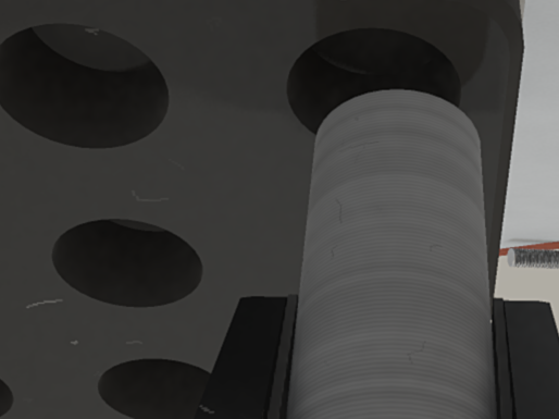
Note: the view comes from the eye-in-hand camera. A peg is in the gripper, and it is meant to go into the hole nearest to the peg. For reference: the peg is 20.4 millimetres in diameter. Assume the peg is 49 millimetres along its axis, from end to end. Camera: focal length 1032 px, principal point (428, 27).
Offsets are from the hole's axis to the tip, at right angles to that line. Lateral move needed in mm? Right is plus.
-3 mm
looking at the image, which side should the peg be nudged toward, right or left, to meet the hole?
left
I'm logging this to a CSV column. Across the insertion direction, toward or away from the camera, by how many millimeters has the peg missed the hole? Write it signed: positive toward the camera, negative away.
-1
